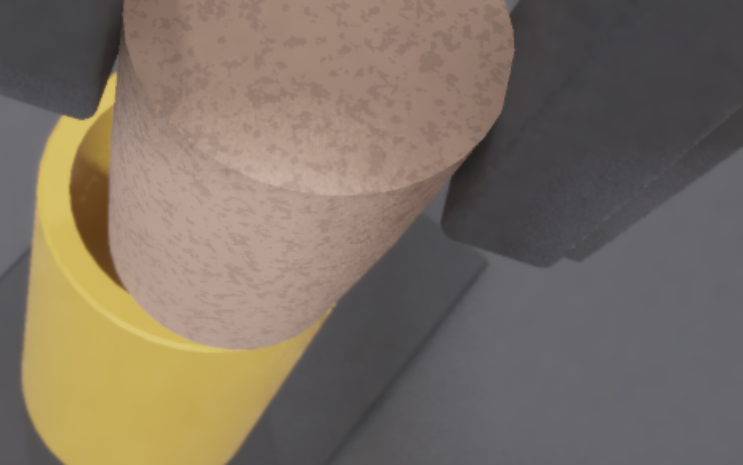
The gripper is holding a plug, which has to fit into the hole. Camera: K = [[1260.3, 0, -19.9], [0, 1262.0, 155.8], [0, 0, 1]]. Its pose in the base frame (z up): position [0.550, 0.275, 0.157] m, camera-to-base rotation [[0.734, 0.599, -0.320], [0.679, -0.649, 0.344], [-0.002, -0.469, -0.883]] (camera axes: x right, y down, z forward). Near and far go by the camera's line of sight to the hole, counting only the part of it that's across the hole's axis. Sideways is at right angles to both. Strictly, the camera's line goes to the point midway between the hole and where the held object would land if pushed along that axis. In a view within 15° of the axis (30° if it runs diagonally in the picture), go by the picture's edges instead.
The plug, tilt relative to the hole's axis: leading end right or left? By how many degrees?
0 degrees
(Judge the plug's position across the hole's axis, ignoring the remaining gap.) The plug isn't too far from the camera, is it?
No, it isn't.
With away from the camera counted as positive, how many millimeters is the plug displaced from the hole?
-3.2 mm
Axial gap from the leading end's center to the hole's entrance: 0.2 mm
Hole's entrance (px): (202, 193)
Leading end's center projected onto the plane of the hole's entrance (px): (227, 236)
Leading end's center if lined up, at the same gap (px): (202, 192)
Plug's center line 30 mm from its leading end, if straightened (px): (303, 53)
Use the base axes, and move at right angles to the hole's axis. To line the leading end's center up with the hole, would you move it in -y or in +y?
+y
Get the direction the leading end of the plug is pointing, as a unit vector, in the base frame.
[0.00, 0.00, -1.00]
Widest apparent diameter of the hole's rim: 271 px
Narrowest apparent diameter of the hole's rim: 236 px
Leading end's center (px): (228, 236)
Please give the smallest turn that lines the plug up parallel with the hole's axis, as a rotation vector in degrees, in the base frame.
[0, 0, 0]
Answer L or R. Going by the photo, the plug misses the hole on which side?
R
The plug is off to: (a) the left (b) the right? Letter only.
b
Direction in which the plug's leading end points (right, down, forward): [0.00, 0.47, 0.88]
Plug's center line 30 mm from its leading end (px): (303, 53)
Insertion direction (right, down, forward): [0.00, 0.47, 0.88]
